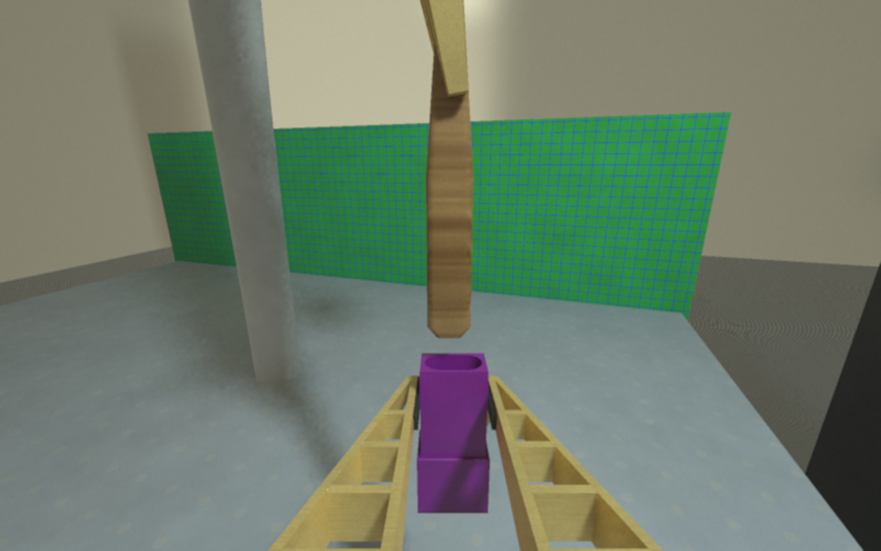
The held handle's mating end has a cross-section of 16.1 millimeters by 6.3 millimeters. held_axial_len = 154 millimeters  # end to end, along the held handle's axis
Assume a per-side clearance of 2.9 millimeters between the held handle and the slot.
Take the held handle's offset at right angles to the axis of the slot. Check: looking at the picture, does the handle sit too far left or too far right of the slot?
Too far left
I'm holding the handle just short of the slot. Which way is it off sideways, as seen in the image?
Left.
